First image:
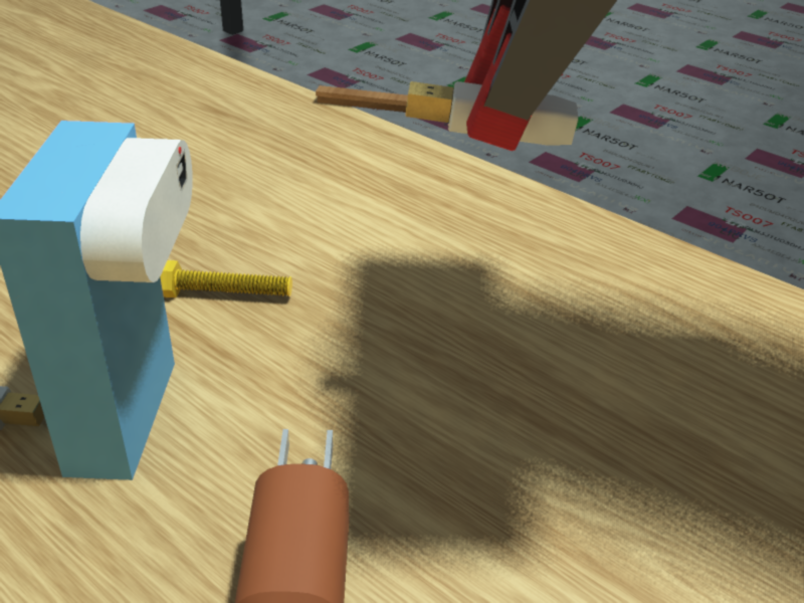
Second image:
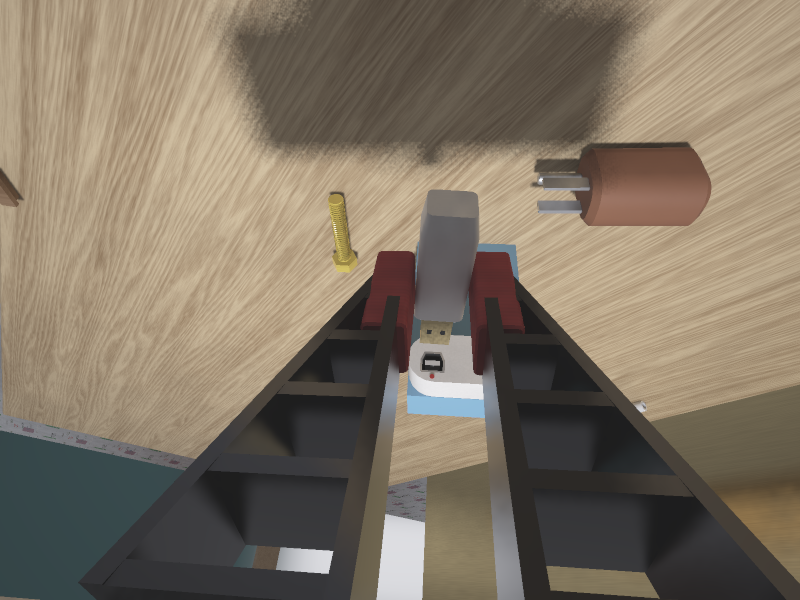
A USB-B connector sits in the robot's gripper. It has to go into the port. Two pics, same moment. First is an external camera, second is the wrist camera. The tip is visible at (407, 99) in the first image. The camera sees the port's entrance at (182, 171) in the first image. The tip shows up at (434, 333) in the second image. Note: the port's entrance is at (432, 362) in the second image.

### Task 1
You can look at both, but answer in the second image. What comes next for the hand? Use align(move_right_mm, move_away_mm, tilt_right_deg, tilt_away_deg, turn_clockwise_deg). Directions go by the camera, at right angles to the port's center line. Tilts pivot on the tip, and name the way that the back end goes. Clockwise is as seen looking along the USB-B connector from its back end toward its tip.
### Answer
align(-0.1, 24.5, -3, -5, 1)

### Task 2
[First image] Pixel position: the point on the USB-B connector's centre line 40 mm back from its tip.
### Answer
(554, 120)

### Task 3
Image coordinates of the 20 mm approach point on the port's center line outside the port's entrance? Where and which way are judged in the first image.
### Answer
(251, 174)

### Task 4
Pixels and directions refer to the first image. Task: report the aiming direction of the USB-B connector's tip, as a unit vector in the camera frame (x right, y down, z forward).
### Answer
[-0.99, -0.14, 0.01]

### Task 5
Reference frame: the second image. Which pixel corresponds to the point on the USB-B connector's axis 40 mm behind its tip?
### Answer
(450, 223)

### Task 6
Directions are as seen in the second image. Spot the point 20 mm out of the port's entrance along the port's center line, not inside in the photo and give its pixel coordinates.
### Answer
(433, 338)

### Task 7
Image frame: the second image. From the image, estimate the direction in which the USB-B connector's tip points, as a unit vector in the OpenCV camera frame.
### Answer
[-0.03, 0.64, 0.77]

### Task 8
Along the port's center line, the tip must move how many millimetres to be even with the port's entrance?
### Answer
64 mm

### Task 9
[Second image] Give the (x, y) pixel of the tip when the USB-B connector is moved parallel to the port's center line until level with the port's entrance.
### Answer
(429, 417)

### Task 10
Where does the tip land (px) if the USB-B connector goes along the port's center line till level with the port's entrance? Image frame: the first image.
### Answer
(171, 91)
